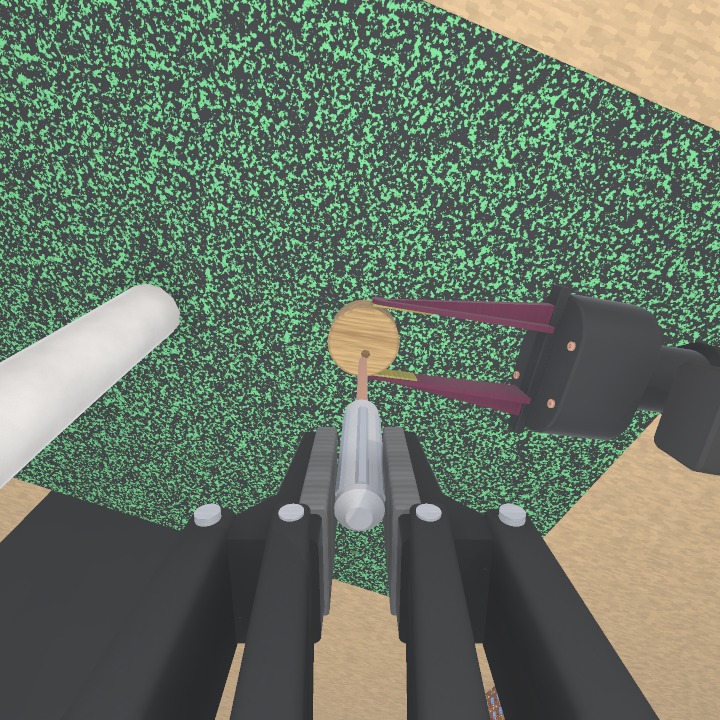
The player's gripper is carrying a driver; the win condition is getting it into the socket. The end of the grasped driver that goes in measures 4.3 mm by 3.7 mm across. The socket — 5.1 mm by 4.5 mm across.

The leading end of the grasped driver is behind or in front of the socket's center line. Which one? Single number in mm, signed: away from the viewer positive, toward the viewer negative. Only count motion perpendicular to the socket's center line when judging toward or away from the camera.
-0.6
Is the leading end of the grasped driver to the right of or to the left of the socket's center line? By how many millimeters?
1.3 mm left
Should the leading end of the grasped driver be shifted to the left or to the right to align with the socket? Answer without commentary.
right
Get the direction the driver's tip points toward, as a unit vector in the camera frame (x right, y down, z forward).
[0.01, -0.32, 0.95]
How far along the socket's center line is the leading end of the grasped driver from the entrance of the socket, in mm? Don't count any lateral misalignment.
12.3 mm
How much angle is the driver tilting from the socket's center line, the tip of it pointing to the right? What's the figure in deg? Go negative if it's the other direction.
0
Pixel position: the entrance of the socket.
(365, 354)
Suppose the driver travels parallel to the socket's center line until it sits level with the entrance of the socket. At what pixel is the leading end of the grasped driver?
(363, 353)
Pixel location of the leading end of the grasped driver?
(362, 360)
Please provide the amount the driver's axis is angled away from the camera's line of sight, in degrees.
19
